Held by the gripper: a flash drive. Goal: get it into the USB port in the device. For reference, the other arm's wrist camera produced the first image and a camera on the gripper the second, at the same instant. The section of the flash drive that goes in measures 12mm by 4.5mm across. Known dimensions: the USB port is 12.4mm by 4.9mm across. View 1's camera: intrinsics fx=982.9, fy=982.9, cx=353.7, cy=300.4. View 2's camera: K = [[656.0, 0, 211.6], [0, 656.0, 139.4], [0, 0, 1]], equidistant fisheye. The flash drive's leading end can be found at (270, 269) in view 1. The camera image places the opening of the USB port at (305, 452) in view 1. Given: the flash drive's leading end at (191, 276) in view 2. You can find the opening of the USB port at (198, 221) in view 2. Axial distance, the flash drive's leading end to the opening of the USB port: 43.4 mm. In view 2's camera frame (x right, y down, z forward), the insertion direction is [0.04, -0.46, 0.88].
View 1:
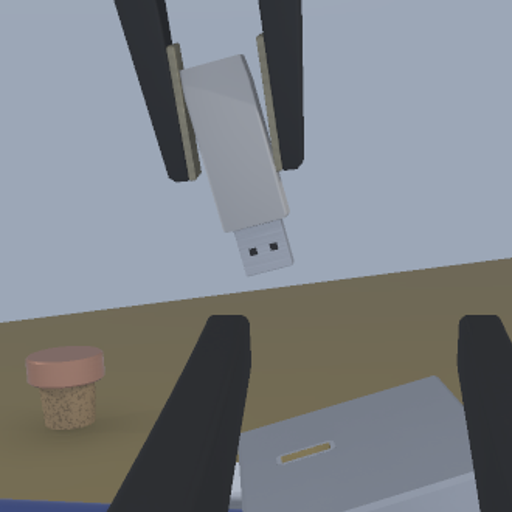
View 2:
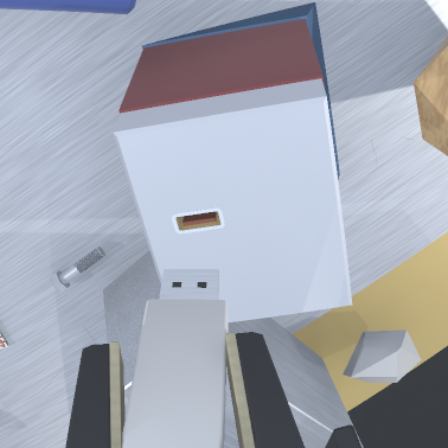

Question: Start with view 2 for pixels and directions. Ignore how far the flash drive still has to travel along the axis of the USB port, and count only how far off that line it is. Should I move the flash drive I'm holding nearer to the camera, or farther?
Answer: I should move it farther.
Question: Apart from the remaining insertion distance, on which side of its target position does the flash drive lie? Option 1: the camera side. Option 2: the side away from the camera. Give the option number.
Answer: 1
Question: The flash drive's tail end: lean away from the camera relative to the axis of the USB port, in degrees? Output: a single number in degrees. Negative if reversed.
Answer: -1
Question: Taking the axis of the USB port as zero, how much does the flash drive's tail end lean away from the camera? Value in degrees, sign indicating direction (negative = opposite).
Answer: -1
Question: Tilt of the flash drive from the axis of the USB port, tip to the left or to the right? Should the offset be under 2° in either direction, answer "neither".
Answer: neither
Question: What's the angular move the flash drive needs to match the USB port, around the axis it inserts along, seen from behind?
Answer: 10 degrees counterclockwise
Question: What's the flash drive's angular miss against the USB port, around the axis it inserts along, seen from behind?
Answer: 10 degrees clockwise
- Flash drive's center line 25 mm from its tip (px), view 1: (243, 172)
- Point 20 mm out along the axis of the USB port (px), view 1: (283, 376)
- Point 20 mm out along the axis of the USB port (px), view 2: (193, 264)
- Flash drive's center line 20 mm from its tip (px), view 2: (185, 339)
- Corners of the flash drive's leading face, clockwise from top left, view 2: (163, 268), (218, 268), (219, 284), (165, 283)
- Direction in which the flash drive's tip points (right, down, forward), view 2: [0.04, -0.45, 0.89]
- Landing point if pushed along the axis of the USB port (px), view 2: (202, 175)
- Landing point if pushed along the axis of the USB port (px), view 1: (316, 429)
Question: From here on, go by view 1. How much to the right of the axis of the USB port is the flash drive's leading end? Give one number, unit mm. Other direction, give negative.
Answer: +4
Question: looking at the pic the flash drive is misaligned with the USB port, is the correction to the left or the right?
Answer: to the left
